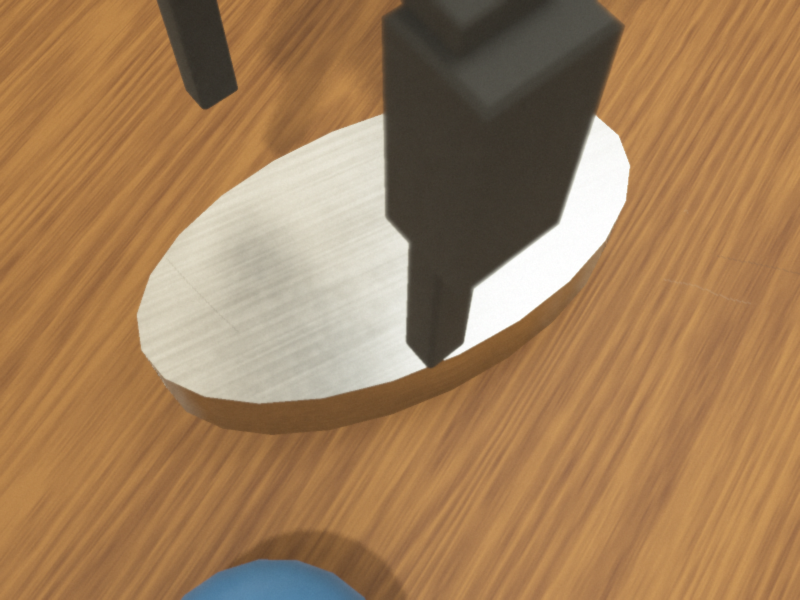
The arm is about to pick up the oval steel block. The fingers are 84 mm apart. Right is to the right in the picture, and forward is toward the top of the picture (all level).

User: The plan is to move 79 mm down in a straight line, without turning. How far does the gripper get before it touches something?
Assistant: About 43 mm
